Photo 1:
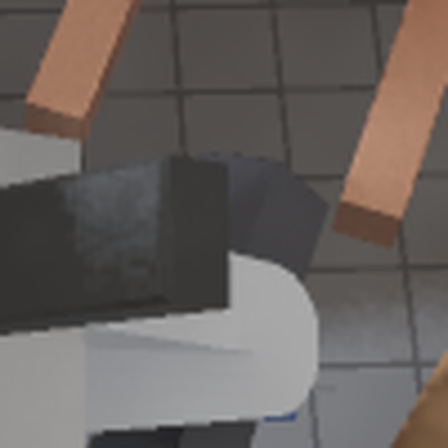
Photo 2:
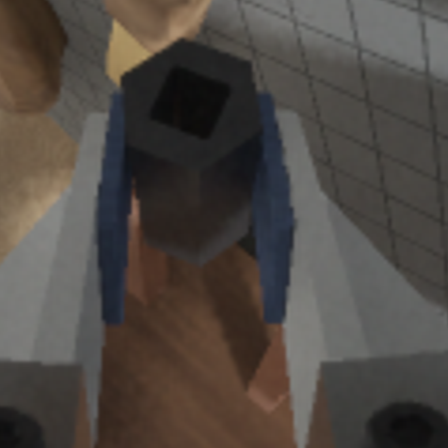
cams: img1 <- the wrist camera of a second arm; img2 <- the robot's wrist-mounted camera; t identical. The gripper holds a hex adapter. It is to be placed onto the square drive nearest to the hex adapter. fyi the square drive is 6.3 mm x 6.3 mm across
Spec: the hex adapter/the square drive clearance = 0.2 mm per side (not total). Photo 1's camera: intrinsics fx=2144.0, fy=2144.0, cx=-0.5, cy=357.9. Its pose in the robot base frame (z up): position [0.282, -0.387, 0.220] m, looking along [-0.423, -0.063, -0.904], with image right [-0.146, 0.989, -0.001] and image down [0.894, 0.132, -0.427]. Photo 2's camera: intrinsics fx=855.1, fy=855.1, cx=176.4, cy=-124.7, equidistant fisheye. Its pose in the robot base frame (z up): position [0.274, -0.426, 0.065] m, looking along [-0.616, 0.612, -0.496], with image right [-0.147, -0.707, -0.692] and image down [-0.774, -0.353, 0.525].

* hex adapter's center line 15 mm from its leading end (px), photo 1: [211, 319]
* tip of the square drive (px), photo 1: [366, 224]
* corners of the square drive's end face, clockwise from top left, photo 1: [339, 199], [402, 218], [391, 249], [330, 230]
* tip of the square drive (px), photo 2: [132, 162]
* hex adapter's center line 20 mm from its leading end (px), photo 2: [191, 152]
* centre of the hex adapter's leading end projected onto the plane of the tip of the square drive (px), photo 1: [256, 191]
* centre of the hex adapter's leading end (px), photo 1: [255, 194]
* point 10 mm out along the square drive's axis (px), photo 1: [337, 309]

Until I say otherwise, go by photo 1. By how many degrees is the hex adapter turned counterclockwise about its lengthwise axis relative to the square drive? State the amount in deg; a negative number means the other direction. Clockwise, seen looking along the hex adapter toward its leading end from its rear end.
20

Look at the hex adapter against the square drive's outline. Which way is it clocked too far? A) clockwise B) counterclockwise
B
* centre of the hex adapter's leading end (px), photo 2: [193, 212]

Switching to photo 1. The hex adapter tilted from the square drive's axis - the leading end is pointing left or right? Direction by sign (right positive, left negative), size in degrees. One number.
-1

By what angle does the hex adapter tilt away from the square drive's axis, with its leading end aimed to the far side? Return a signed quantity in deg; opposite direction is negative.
1
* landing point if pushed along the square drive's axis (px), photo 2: [193, 213]

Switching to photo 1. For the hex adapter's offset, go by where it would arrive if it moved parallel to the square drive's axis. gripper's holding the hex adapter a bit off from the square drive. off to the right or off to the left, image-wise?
to the left

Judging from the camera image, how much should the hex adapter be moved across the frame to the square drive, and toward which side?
11 mm toward the right
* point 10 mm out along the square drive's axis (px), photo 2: [128, 130]
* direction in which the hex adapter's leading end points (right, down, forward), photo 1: [0.33, -0.84, 0.42]

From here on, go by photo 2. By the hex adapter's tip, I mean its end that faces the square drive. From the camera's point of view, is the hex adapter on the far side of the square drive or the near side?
The near side

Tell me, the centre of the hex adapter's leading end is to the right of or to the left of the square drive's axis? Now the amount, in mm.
8 mm right

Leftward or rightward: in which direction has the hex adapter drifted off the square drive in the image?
Rightward
